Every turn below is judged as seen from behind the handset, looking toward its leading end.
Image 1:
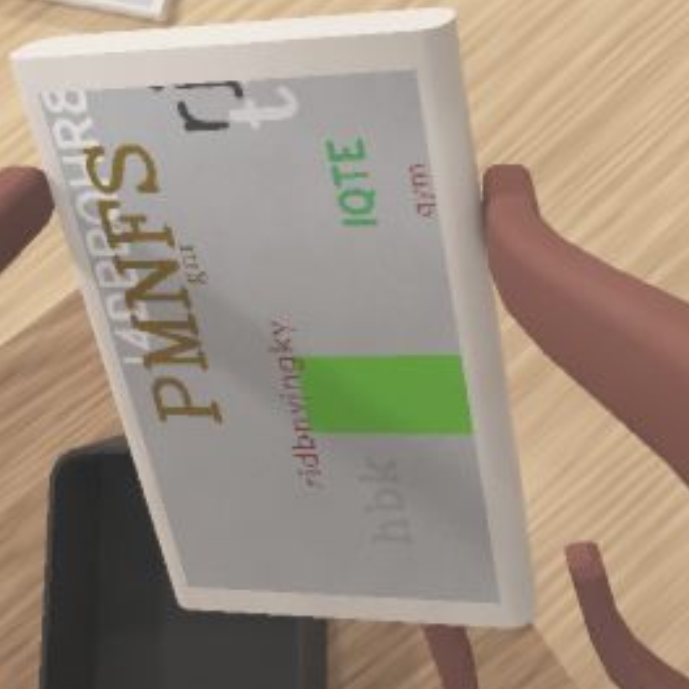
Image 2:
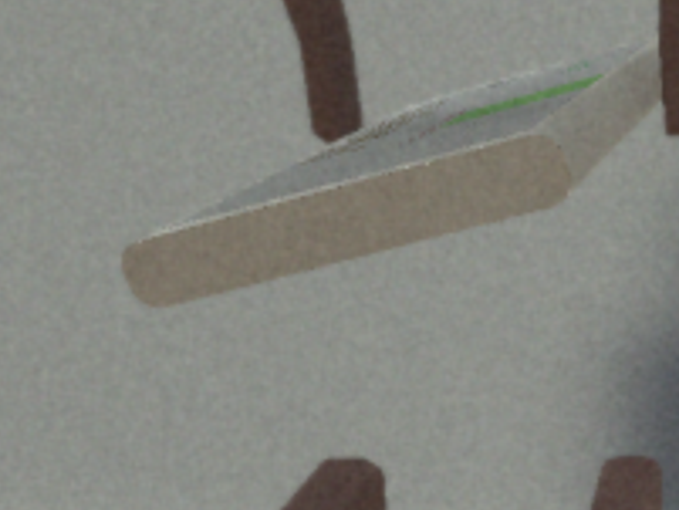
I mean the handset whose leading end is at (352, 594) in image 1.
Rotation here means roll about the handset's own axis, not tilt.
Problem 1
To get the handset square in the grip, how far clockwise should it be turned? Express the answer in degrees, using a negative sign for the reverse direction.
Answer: -11.9

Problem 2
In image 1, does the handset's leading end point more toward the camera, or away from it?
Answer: away

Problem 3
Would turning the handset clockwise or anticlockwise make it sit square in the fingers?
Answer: anticlockwise
